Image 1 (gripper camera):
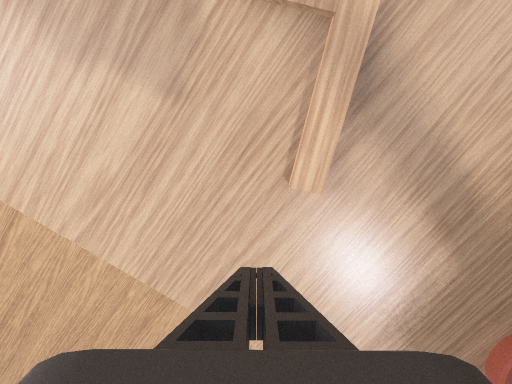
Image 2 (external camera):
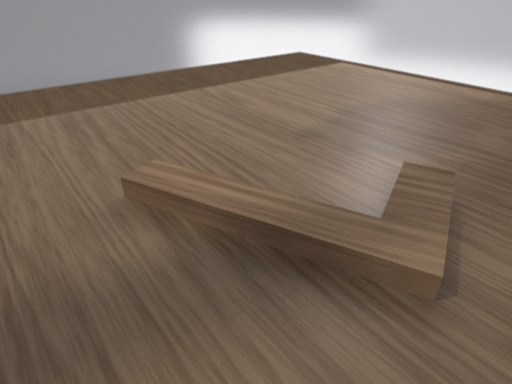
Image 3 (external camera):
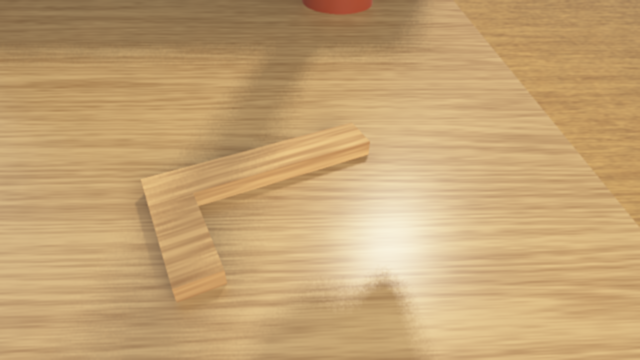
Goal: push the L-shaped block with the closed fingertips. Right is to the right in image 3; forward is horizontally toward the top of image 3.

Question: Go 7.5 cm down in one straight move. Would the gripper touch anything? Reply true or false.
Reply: false
